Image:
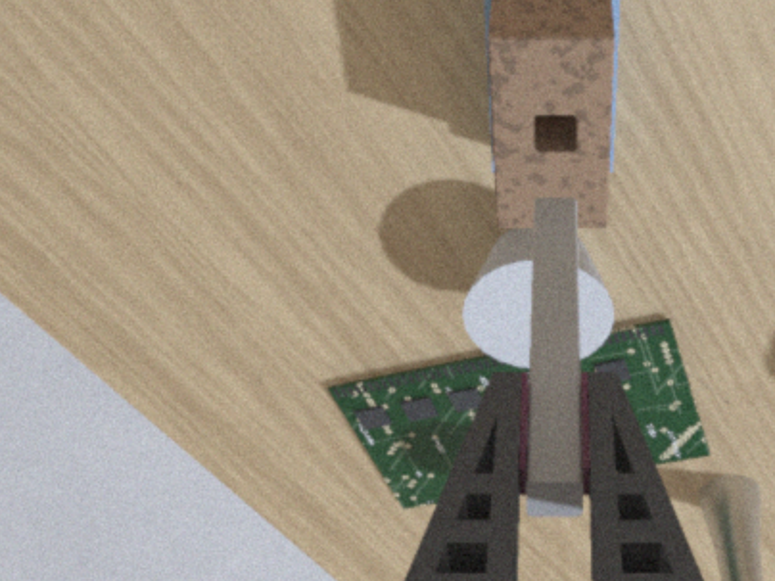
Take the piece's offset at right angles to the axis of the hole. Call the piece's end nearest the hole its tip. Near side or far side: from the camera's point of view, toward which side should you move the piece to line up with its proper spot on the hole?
Near side
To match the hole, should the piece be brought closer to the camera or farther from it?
Closer
